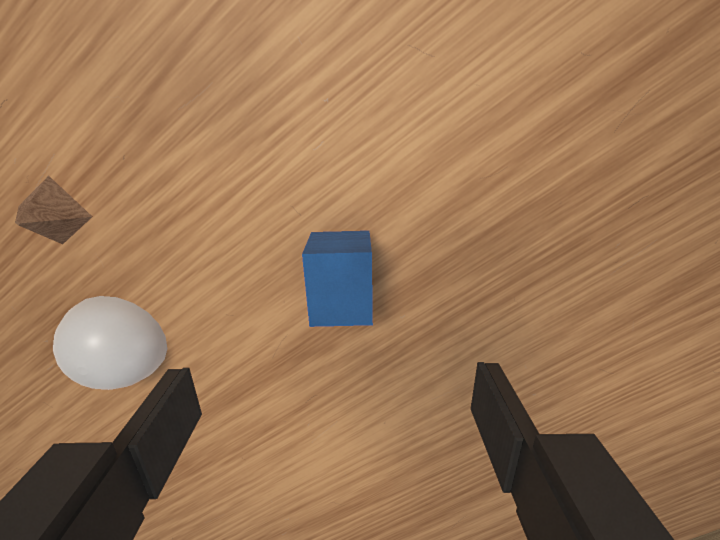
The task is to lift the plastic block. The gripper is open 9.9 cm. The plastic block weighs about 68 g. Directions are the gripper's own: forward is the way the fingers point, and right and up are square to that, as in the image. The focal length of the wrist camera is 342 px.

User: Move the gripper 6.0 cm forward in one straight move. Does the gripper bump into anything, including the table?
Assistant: No.

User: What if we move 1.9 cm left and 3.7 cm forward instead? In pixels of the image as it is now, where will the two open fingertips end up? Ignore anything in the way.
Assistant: [190, 333] and [407, 329]

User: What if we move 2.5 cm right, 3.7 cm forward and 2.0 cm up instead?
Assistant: [281, 291] and [510, 287]

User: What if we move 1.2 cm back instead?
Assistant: [180, 418] and [485, 412]
